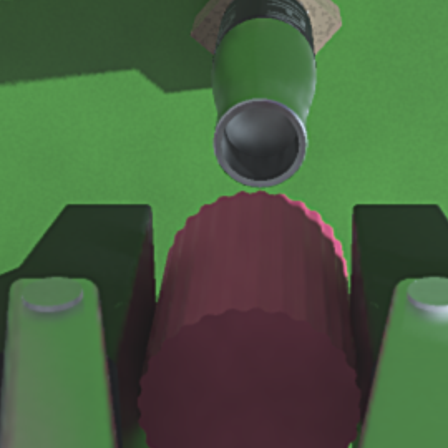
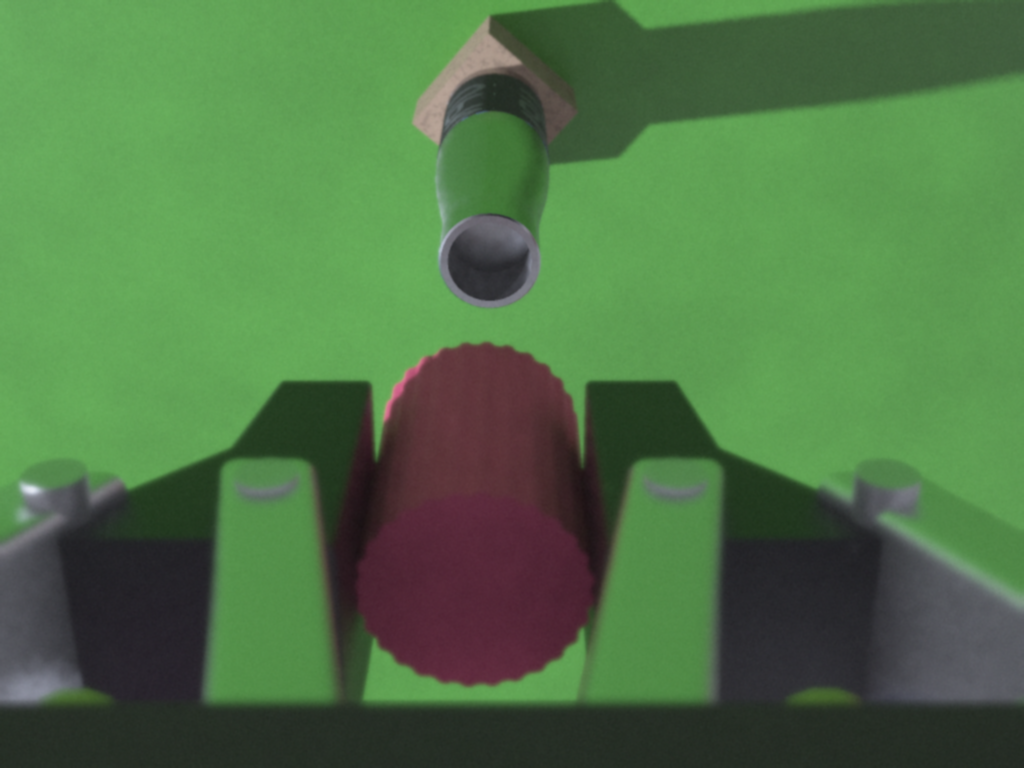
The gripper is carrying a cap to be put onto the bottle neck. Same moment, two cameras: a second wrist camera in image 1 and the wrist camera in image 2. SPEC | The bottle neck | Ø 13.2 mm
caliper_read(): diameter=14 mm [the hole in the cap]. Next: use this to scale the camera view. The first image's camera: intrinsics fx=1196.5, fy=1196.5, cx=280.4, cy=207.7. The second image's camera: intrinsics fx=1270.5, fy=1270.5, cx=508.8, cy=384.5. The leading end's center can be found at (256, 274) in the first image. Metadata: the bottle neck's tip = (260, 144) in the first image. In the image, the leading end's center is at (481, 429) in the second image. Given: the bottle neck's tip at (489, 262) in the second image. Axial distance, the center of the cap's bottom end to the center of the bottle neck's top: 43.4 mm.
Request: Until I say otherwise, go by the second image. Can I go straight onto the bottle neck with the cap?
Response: Yes. It's lined up and straight, so slide it straight on.
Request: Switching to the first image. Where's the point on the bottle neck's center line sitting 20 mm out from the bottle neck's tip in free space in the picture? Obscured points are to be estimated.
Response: (257, 196)
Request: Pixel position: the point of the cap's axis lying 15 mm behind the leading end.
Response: (252, 342)
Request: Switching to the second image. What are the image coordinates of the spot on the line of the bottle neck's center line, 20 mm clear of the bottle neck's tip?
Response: (487, 327)
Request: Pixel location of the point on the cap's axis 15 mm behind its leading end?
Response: (477, 512)
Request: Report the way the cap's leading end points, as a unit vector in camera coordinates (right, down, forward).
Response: [0.00, -0.46, 0.89]
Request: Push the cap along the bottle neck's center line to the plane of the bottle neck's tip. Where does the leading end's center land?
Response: (487, 264)
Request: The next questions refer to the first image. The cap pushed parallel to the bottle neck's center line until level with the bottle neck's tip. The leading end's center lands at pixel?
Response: (262, 143)
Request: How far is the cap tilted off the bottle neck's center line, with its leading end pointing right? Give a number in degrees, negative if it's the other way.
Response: 0
